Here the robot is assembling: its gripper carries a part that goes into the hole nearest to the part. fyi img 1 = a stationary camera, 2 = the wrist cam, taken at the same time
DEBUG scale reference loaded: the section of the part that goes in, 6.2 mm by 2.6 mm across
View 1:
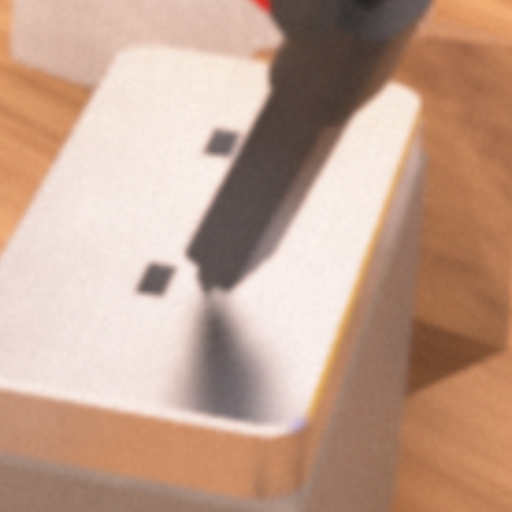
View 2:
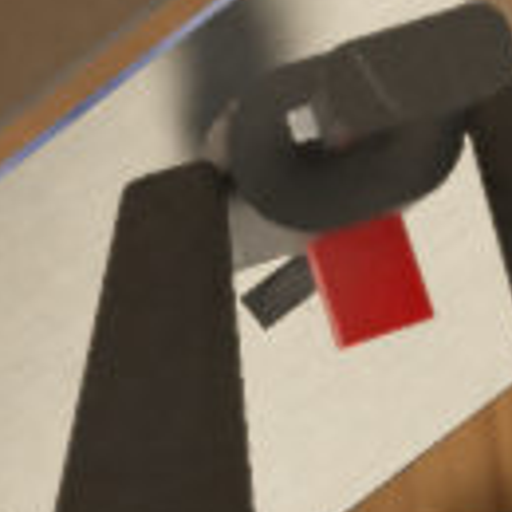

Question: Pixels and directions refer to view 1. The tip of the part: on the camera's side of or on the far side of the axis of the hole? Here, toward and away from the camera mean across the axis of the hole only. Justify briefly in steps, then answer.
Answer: View 1: tip at (210, 287), hole at (156, 279)
View 2: tip at (246, 224), hole at (288, 286)
Let g be the gap along the axis, d the offset away from view 1's camera, and s the offset to the right in view 1
s ≈ 5.9 mm
In view 1 it looks -0.5 mm out along the axis: 0.86 g + 0.52 d - 0.01 s = -0.5
In view 2 it looks -2.0 mm across the axis (right is positive): -0.81 d - 0.59 s = -2.0
Solving: g = 0.6 mm, d = -1.8 mm
Final answer: camera's side

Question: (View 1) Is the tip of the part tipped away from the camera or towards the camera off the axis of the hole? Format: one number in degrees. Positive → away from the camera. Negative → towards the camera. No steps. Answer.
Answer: 23

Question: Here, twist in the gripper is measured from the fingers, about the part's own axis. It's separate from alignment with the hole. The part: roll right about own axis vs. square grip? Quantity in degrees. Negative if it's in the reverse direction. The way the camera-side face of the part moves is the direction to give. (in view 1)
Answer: 4

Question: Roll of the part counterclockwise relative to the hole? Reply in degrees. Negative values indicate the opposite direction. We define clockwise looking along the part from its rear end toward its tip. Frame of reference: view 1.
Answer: -22

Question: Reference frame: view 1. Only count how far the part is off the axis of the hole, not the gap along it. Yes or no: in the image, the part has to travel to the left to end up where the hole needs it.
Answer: Yes

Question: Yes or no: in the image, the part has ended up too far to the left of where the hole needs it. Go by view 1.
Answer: No

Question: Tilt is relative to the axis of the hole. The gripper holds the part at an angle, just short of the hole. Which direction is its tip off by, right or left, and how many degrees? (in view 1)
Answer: Left, 15 degrees

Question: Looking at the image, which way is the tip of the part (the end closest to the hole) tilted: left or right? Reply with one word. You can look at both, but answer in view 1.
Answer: left

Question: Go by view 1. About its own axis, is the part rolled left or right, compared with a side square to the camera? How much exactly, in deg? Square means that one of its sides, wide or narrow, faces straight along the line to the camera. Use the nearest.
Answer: Unclear from this view: probably between 40° left and 11° left. I'd look again from closer, or from another side.
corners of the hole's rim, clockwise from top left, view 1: (148, 260), (179, 266), (163, 298), (132, 293)
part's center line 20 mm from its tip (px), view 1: (270, 179)
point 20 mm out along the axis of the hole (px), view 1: (165, 115)
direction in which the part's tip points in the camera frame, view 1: [-0.28, 0.63, 0.72]
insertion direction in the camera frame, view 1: [-0.04, 0.90, 0.43]
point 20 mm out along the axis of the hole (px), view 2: (316, 404)
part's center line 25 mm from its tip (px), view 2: (288, 186)
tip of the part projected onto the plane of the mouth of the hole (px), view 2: (246, 221)
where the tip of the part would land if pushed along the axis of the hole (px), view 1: (210, 292)

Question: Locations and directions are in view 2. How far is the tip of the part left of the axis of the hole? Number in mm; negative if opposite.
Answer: 2.0

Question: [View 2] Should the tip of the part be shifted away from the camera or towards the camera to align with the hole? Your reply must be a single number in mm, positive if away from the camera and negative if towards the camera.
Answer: 5.8

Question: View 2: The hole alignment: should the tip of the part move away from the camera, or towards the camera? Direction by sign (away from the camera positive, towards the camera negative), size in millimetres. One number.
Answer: 5.8
